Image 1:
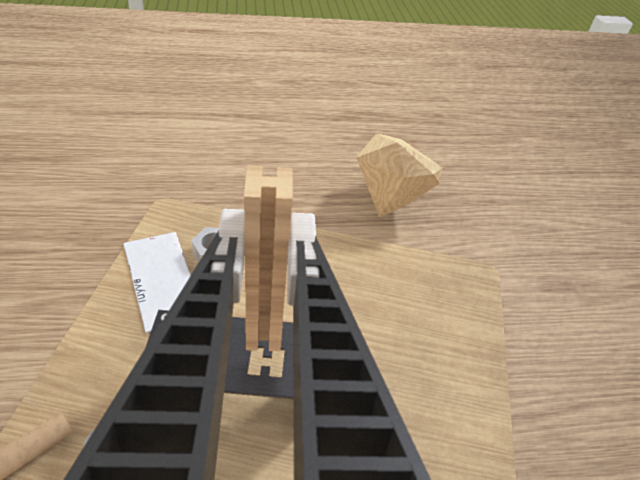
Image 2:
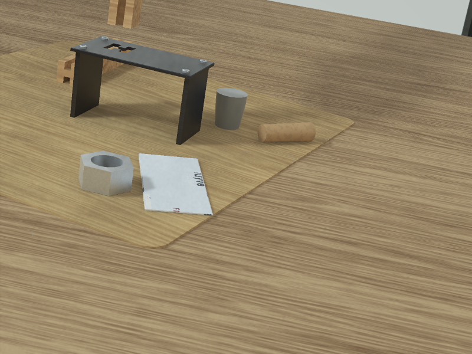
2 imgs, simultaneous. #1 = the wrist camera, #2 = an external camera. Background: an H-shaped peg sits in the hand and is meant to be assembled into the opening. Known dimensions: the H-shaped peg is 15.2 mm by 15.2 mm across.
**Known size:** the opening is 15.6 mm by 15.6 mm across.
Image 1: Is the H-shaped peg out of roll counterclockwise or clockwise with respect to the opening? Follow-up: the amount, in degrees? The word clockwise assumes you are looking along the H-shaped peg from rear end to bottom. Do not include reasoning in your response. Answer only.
counterclockwise, 4.6°

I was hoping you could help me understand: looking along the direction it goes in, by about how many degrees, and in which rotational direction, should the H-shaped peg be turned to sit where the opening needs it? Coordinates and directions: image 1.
4.6° clockwise

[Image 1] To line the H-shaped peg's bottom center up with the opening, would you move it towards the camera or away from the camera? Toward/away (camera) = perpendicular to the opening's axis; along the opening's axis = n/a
towards

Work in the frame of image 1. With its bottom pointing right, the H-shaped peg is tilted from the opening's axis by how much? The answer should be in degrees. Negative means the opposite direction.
0.2

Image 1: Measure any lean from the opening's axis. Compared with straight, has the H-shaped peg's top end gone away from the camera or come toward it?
Toward

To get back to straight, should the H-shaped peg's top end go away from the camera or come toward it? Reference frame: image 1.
Away
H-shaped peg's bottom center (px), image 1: (263, 335)
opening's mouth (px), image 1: (266, 360)
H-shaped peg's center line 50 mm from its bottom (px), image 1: (266, 264)
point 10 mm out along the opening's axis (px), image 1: (267, 348)
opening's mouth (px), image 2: (119, 48)
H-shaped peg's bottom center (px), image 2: (123, 24)
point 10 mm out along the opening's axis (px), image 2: (121, 32)
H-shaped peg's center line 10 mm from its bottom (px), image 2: (125, 8)
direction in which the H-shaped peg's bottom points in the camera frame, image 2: [-0.16, 0.93, 0.32]
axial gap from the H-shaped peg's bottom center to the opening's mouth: 0.0157 m
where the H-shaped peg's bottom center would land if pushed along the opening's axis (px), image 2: (120, 49)
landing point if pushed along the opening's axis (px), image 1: (263, 355)
